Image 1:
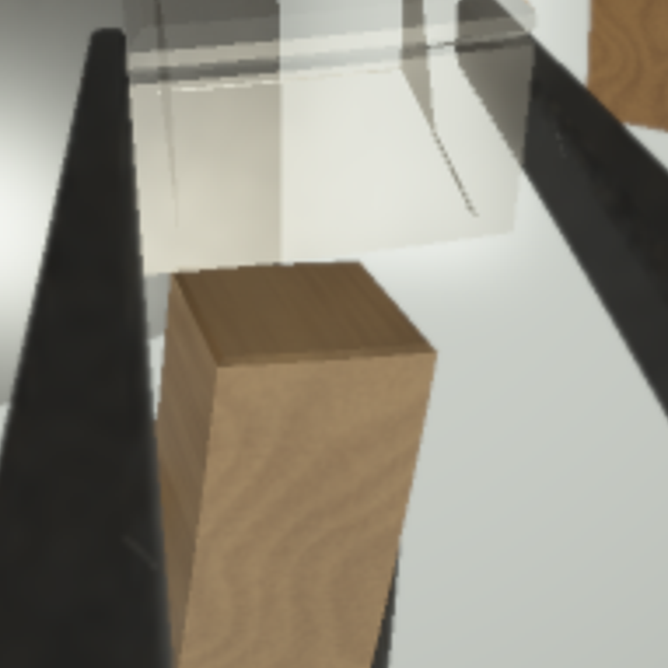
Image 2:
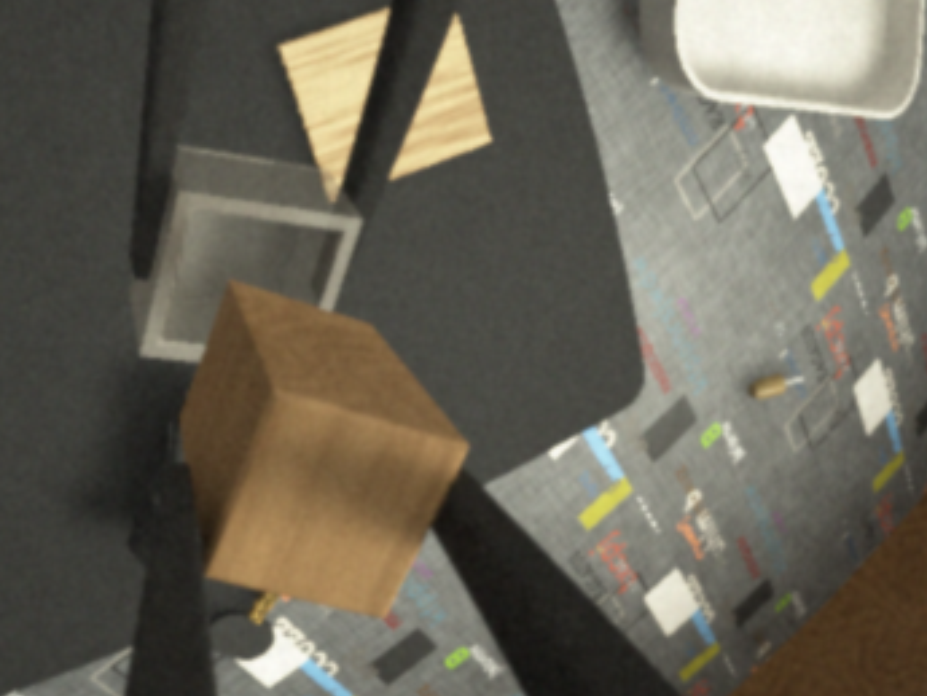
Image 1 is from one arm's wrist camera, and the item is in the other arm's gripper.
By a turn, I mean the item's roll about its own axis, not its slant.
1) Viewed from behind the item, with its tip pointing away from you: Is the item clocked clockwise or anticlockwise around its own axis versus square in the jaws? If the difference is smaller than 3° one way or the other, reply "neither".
clockwise

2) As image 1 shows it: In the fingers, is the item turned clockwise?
no
